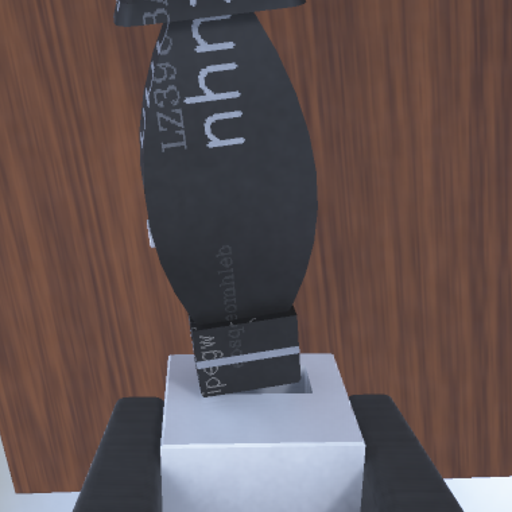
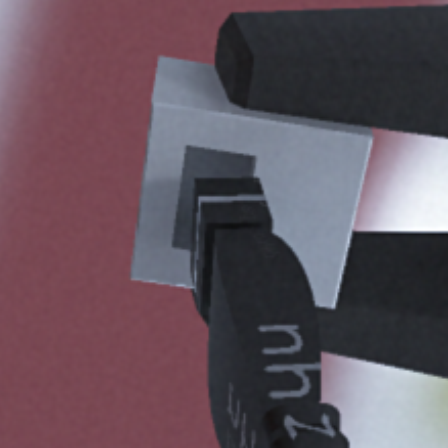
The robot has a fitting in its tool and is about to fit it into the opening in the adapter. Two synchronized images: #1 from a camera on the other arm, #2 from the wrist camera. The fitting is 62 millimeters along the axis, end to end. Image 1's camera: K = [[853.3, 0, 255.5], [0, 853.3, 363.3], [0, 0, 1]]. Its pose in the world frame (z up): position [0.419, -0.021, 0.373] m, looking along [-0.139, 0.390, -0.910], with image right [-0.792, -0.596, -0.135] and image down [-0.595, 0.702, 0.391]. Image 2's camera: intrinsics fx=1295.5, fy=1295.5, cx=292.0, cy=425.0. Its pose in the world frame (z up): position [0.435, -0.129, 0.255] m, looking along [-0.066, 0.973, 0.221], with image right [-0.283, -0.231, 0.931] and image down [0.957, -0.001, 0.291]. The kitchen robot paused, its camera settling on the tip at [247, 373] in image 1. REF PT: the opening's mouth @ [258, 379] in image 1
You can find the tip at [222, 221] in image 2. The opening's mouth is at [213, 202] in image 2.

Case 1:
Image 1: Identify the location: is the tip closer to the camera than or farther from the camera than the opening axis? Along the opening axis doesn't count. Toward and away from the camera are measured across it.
closer
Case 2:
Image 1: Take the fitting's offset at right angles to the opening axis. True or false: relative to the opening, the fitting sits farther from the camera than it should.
False
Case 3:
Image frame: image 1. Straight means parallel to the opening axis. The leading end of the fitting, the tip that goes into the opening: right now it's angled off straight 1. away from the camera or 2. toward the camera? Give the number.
1
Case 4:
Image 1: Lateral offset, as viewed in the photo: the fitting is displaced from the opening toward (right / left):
Left
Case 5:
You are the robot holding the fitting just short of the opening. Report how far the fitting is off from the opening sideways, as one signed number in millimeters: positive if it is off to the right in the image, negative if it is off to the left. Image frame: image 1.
-1 mm
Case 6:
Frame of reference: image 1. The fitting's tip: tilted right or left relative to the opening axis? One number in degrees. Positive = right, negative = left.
5
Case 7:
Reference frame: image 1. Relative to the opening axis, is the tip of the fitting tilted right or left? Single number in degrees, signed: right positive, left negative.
5
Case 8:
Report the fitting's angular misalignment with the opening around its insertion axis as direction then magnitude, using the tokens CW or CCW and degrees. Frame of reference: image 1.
CCW 6
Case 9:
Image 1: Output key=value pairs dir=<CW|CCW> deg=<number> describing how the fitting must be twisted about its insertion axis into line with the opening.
dir=CW deg=6
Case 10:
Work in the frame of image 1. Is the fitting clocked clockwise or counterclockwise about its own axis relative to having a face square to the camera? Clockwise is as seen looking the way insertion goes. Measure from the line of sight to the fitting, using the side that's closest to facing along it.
counterclockwise
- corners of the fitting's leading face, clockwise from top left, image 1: [197, 365], [287, 351], [298, 382], [204, 397]
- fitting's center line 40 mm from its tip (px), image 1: [214, 55]
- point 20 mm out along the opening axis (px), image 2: [209, 281]
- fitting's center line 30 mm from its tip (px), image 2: [266, 381]
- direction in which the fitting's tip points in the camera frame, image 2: [-0.19, -0.66, 0.73]
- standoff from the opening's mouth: 1 mm
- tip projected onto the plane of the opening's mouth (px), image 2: [223, 216]
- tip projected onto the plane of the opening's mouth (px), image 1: [246, 384]
